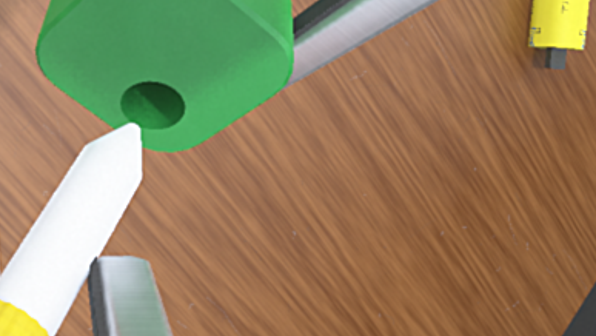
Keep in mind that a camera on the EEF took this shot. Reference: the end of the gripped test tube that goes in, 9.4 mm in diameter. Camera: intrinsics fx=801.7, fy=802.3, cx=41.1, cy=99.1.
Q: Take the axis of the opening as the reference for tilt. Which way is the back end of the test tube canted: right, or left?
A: It's canted left.

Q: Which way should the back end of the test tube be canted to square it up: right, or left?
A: It should be canted right.

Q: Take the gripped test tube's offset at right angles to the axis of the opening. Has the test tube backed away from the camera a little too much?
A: No

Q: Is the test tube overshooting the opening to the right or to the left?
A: left
